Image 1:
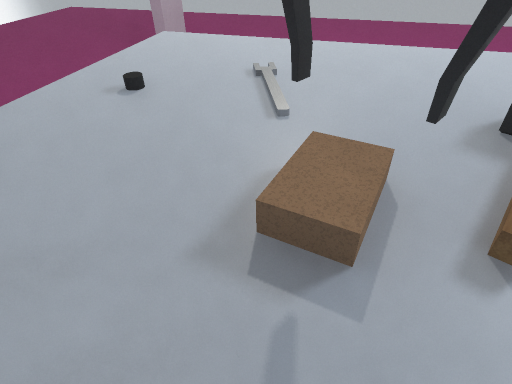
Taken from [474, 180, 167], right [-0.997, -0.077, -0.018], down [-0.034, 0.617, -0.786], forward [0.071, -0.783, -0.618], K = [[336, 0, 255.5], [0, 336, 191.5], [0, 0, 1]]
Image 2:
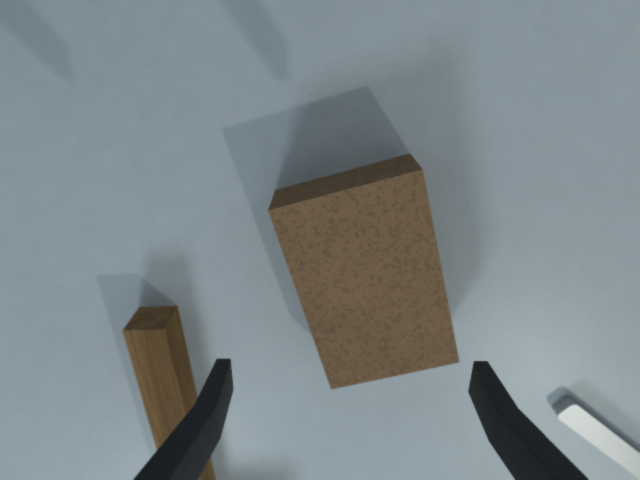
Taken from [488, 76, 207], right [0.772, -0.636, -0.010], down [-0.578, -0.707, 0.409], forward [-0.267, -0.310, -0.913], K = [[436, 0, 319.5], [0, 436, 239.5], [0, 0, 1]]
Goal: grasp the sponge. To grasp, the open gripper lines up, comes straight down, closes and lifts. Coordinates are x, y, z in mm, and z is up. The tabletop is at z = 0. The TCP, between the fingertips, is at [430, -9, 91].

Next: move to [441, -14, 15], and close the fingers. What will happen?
It's held firmly, and lifts cleanly.

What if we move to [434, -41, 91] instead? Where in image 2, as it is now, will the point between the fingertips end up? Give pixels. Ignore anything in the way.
[415, 424]

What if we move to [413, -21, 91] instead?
[333, 418]

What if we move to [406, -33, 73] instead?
[338, 410]

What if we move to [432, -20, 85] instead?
[374, 380]

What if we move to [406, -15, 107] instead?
[305, 458]

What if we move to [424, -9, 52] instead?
[335, 318]

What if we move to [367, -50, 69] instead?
[292, 466]
